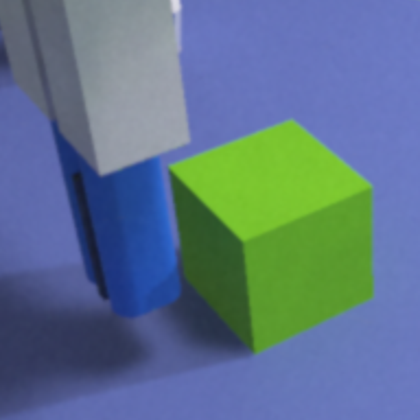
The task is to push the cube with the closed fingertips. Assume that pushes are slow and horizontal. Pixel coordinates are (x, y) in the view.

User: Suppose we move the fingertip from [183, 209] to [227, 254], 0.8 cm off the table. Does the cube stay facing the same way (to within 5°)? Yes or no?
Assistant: No
